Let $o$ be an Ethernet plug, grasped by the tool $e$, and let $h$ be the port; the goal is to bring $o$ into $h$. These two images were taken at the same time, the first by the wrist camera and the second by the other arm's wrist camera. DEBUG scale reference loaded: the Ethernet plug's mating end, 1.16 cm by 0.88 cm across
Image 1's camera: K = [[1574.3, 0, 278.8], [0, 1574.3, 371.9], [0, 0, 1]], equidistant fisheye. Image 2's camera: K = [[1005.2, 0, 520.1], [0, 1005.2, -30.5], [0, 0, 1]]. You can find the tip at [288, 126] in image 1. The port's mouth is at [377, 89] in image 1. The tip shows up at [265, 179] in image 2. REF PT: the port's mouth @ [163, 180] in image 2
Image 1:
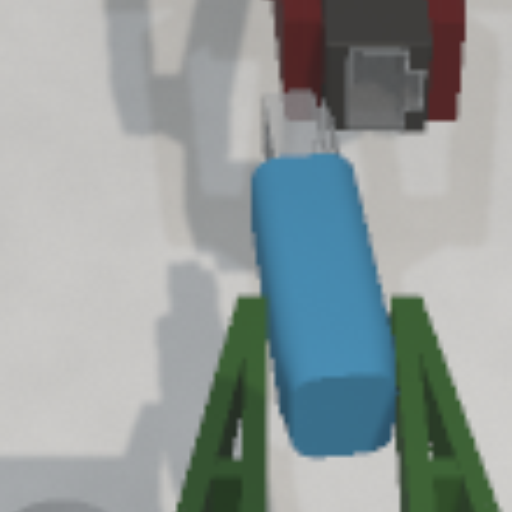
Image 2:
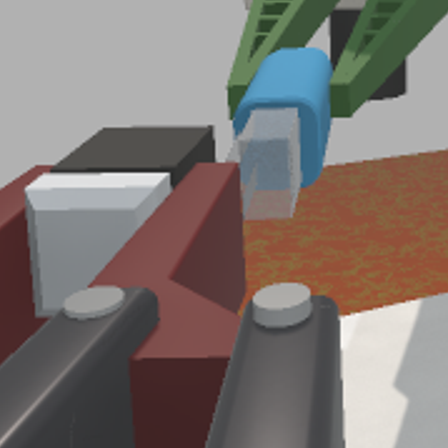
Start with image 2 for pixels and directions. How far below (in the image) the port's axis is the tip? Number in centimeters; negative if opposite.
+0.20

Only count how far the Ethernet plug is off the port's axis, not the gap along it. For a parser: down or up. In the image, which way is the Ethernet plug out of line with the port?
down

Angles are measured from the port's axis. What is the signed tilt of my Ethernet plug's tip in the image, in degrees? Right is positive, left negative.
6.3°

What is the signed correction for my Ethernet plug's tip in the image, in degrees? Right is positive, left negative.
-6.3°
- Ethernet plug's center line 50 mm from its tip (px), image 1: [340, 401]
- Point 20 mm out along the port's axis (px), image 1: [384, 183]
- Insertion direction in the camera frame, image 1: [0.00, -0.72, 0.69]
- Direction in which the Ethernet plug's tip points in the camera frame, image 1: [-0.11, -0.72, 0.69]
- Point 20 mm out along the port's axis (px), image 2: [208, 133]
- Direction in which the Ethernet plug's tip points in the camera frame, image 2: [0.13, 0.15, -0.98]
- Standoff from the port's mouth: 0.53 cm
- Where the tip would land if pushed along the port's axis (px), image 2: [255, 194]
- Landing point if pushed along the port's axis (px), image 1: [288, 102]

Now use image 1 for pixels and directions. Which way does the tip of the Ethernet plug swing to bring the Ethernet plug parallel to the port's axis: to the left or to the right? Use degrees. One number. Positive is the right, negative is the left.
+6.3

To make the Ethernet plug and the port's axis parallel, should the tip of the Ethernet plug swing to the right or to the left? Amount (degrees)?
Right, 6.3°
